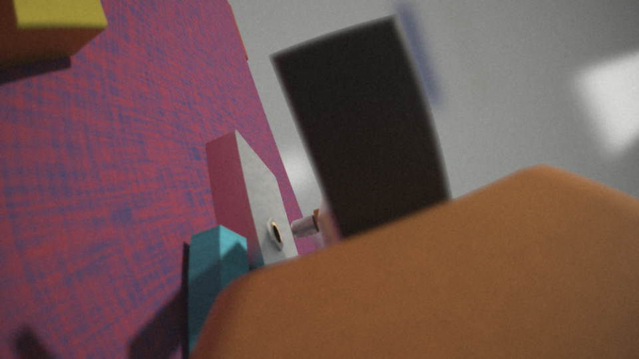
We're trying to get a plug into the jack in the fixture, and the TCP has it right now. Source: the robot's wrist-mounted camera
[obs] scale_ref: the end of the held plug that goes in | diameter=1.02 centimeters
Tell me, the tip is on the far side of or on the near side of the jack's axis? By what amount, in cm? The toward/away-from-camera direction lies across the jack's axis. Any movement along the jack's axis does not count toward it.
Hard to tell from this view: probably between 0.60 cm to the near side and 0.40 cm to the far side. I'd look again from closer, or from another side.

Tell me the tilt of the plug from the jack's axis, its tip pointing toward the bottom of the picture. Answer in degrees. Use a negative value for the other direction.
-1

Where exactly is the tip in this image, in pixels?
(293, 231)

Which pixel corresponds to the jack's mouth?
(276, 233)

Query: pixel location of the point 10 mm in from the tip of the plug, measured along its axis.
(310, 225)

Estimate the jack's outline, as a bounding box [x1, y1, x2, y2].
[273, 224, 280, 243]

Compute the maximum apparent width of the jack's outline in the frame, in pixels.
19 px

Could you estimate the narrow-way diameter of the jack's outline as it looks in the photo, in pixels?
5 px

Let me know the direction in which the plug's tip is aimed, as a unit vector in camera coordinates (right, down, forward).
[-0.94, 0.34, 0.09]

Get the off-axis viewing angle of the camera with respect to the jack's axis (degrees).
76°

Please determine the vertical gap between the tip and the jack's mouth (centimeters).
0.99 cm

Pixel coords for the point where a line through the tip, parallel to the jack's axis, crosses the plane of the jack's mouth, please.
(276, 237)

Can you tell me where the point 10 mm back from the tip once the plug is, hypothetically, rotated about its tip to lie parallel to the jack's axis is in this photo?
(310, 225)
